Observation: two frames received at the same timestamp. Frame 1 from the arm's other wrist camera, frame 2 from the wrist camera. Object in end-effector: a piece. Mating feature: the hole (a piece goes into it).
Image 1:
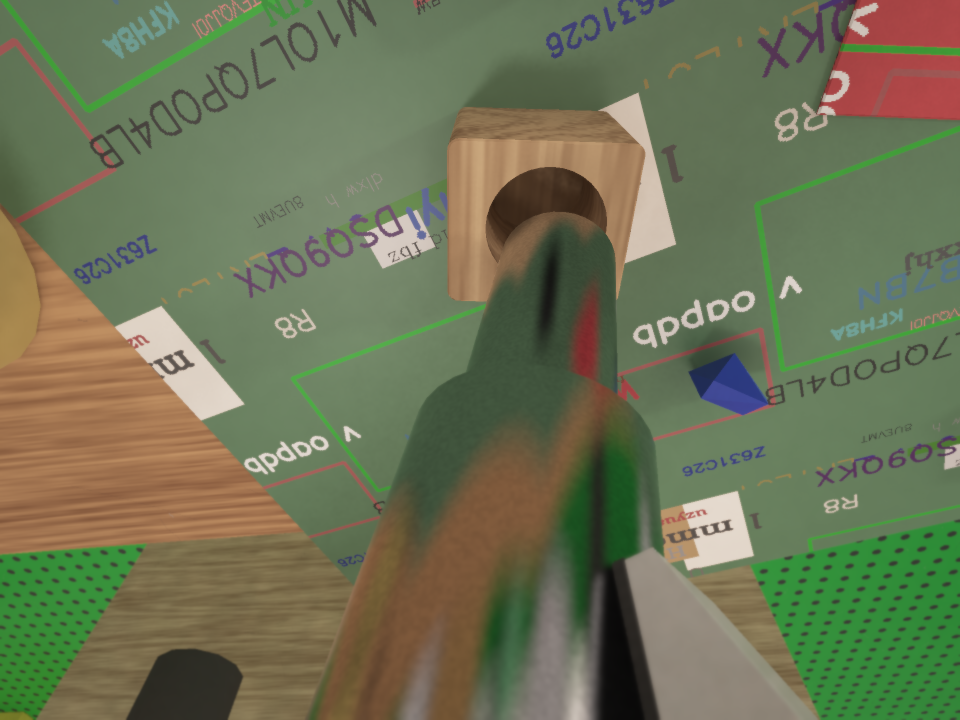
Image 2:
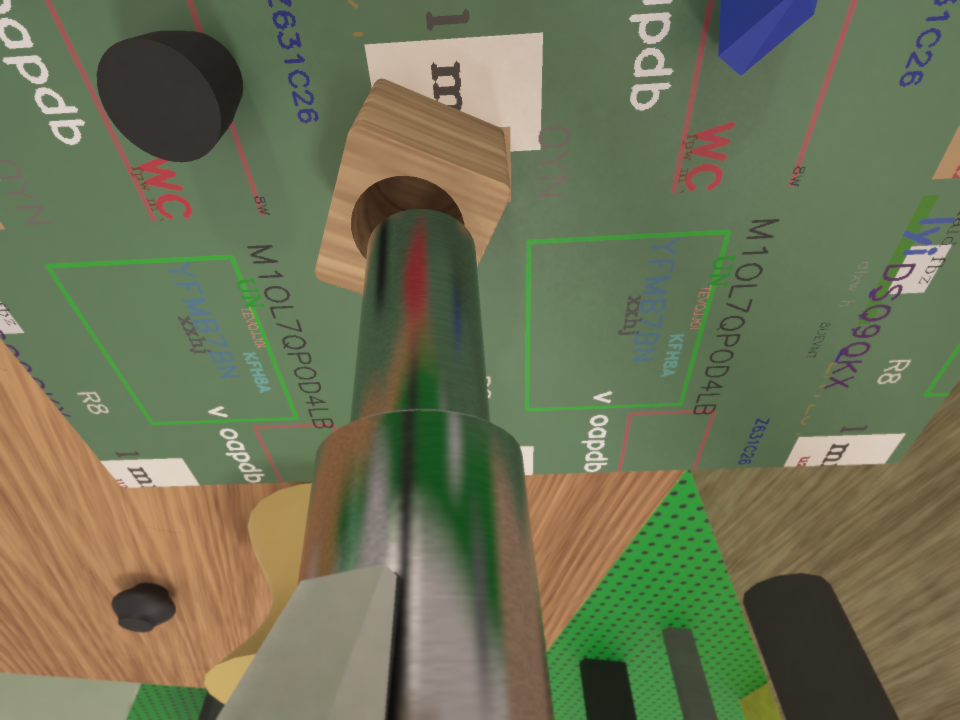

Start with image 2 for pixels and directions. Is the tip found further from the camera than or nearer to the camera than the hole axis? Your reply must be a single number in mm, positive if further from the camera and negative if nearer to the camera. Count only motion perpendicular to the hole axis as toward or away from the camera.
-1.4
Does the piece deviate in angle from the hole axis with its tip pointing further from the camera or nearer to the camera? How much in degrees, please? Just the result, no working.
10° nearer
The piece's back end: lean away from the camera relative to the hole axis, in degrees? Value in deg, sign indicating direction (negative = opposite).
+10
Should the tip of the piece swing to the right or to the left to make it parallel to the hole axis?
Right
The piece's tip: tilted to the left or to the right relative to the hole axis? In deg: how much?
6° left
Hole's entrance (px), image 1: [545, 228]
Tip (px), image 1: [557, 264]
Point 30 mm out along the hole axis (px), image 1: [557, 278]
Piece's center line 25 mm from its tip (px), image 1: [548, 324]
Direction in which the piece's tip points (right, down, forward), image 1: [0.19, -0.64, 0.74]
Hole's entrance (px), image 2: [408, 231]
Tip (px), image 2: [422, 253]
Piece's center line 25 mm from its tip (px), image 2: [421, 325]
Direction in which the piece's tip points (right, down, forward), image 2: [-0.05, -0.79, 0.61]
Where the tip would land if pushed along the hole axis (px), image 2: [425, 230]
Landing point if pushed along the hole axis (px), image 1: [552, 244]
